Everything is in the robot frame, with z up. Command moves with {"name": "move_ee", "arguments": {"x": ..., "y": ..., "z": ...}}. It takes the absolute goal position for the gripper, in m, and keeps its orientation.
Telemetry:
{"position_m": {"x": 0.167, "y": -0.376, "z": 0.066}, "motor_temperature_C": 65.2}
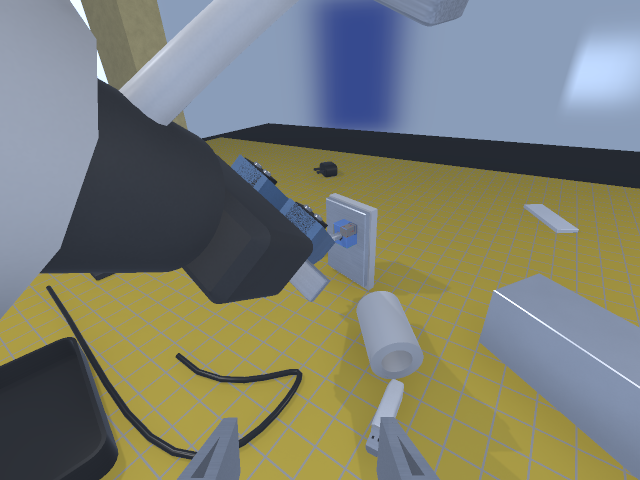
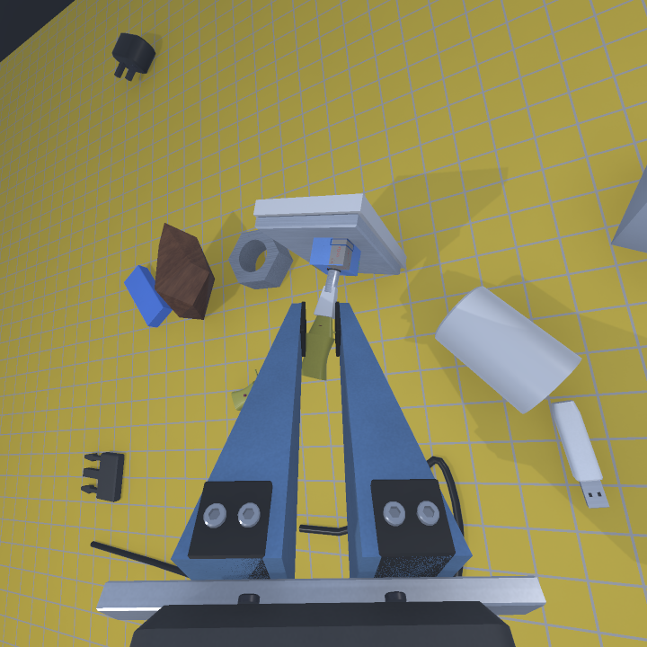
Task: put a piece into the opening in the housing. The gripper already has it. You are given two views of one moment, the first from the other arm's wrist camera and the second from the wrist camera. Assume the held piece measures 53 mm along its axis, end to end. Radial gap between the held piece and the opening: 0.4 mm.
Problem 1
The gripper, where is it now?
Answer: {"x": 0.167, "y": -0.376, "z": 0.066}
